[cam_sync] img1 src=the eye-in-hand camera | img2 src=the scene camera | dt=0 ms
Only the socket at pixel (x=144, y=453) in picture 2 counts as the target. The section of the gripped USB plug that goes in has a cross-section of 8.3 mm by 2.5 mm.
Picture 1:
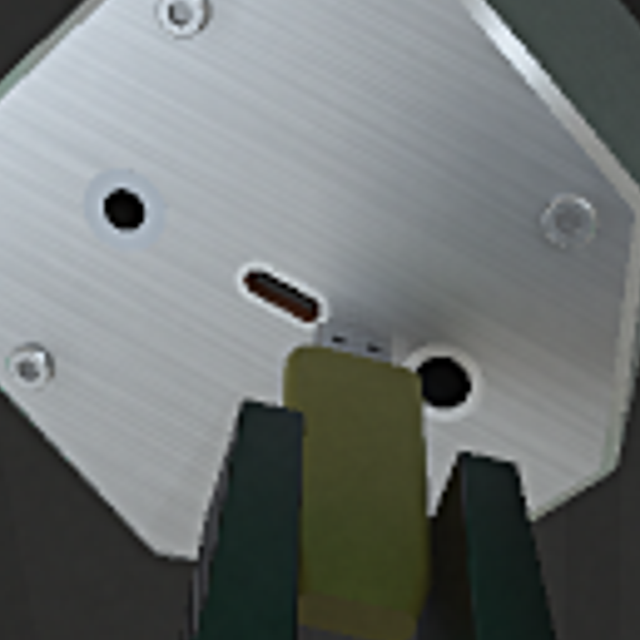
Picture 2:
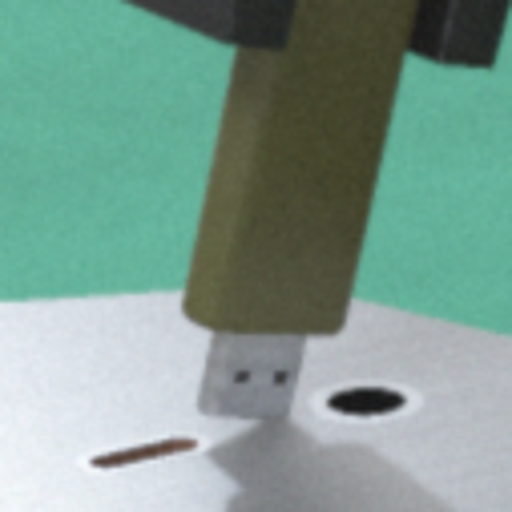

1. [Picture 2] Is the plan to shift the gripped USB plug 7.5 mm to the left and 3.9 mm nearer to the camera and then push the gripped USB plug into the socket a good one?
No. Swing the gripped USB plug's tail end 14° to the left and 6° nearer to the camera, pivoting on its tip. Roll it 8° clockwise, as seen from its tail end. Then make that move, and slide it straight in.
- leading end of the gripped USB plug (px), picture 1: (352, 337)
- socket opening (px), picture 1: (282, 295)
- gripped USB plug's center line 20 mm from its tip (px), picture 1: (353, 451)
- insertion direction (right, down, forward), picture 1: [0.25, -0.50, 0.83]
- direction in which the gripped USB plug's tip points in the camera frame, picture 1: [0.01, -0.62, 0.79]
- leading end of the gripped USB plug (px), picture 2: (242, 414)
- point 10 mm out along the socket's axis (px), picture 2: (137, 327)
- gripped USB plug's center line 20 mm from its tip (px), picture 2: (298, 156)
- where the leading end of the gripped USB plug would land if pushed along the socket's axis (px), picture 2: (243, 428)
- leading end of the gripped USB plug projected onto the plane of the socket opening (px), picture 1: (355, 332)

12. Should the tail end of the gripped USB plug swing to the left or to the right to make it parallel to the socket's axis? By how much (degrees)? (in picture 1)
14° left

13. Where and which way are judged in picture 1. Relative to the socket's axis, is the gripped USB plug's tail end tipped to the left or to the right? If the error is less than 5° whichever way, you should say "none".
right

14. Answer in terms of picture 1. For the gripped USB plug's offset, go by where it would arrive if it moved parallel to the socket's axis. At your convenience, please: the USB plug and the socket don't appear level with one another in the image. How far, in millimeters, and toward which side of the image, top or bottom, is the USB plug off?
Toward the bottom, 3.3 mm
